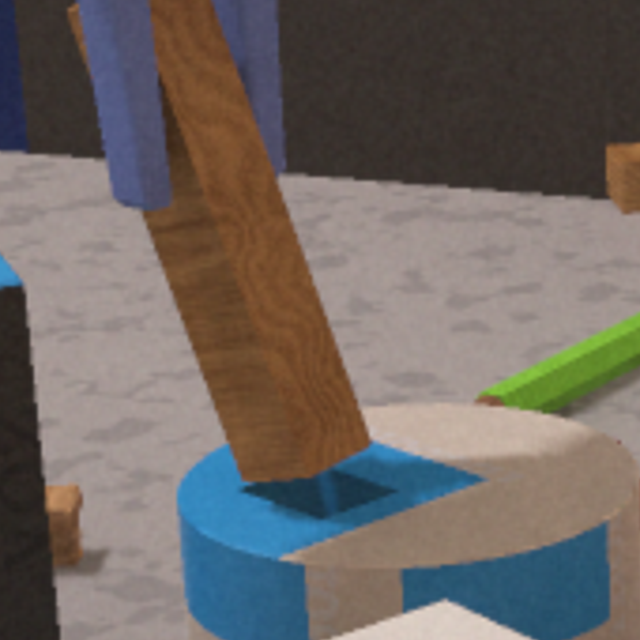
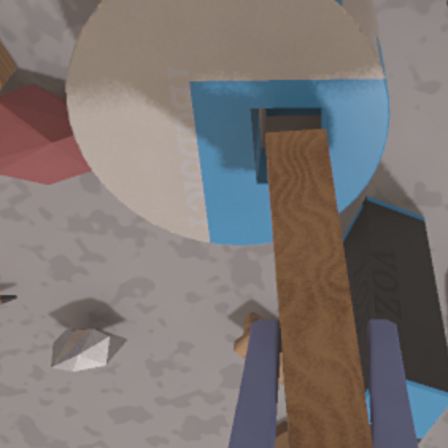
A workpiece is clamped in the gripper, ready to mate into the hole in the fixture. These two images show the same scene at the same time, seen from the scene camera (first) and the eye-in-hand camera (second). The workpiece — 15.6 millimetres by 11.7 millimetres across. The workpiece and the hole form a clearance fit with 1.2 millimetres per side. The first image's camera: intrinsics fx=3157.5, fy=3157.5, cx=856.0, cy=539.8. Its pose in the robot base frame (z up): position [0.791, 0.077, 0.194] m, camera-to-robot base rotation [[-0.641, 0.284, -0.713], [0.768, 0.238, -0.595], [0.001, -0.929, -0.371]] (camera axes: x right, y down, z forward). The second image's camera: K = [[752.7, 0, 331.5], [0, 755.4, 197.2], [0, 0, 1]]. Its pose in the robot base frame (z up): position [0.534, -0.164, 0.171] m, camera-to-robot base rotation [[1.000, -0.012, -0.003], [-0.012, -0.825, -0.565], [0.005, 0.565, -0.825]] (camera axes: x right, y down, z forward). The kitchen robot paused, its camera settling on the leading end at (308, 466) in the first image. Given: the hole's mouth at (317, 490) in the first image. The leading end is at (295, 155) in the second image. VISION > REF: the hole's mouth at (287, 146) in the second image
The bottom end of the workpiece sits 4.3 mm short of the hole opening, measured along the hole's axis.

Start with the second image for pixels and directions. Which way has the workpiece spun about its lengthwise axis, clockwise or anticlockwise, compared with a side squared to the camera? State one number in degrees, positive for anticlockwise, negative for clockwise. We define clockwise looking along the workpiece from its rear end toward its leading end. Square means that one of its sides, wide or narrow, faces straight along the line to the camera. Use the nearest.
-4
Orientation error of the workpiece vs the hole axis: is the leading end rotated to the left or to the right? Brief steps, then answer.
Leading end at (295, 155)
50 mm back along its center line: (321, 390)
If it were straight, that would be at (283, 333)
The difference has a component of 44.8 px to the right
At about 6.53 px/mm, that's 44.8 / 6.53 = 6.9 mm
Its rear end leans asin(6.9 / 50) = 8° that way, so its leading end points to the left
=> left
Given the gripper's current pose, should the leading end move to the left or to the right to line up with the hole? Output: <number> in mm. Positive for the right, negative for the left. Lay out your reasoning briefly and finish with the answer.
Leading end at (295, 155), hole at (287, 146)
Gap along the axis ≈ 4.3 mm
Pushed straight in, it lands at (296, 144)
Its miss has a component of 8.5 px to the right
Scale that way ≈ 4.87 px/mm
Offset = 8.5 / 4.87 = 1.7 mm
=> -1.7
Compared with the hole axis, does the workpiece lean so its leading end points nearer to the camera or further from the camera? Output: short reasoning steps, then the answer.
Leading end at (295, 155)
50 mm back along its center line: (321, 390)
If it were straight, that would be at (283, 333)
The difference has a component of 67.0 px further from the camera
At about 4.6 px/mm, that's 67.0 / 4.6 = 14.6 mm
Its rear end leans asin(14.6 / 50) = 17° that way, so its leading end points nearer to the camera
=> nearer
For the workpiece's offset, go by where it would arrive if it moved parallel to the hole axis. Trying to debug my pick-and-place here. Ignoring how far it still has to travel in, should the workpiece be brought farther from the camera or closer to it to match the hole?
Farther
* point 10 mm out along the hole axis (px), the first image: (313, 422)
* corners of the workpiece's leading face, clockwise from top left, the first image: (250, 482), (306, 455), (367, 449), (310, 477)
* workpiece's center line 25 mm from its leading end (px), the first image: (245, 295)
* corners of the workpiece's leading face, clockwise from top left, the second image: (268, 132), (322, 129), (320, 175), (271, 179)
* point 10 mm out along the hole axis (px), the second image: (285, 173)
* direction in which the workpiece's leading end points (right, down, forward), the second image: [-0.11, -0.78, 0.61]
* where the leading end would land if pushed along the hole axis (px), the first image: (310, 495)
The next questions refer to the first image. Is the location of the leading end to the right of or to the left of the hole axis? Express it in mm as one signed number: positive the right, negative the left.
-1.0
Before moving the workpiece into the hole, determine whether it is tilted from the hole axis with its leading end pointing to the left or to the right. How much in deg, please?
16° right
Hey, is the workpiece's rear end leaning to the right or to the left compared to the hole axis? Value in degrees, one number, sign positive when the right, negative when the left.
-16
